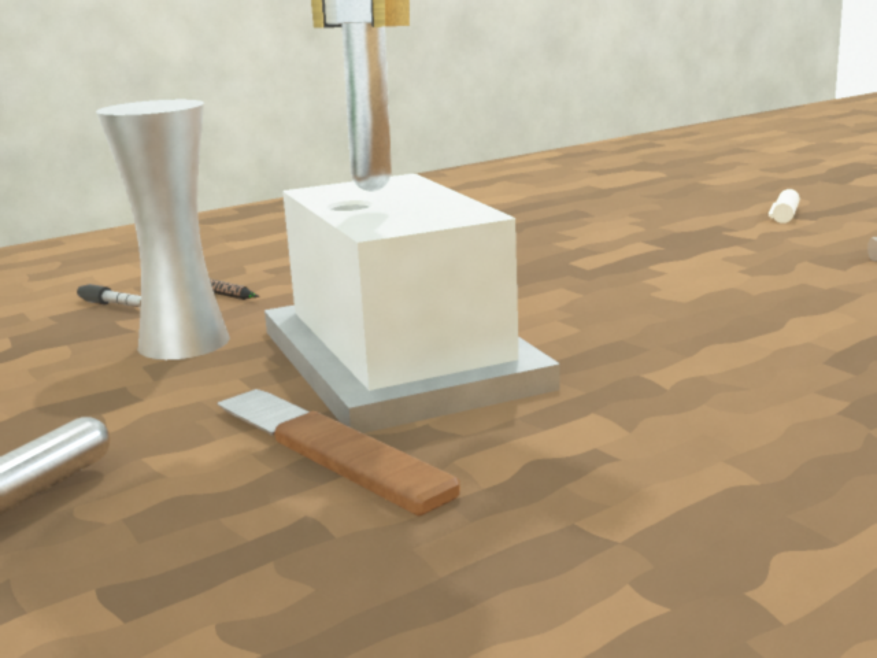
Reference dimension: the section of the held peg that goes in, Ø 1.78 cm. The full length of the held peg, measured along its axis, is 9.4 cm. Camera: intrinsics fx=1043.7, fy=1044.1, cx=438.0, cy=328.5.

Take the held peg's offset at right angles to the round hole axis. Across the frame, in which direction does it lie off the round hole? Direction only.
right
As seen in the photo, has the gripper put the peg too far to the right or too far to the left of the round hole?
It has put it too far to the right.
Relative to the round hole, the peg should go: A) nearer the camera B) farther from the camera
B
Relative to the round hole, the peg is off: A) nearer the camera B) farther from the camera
A
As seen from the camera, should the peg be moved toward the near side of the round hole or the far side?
far
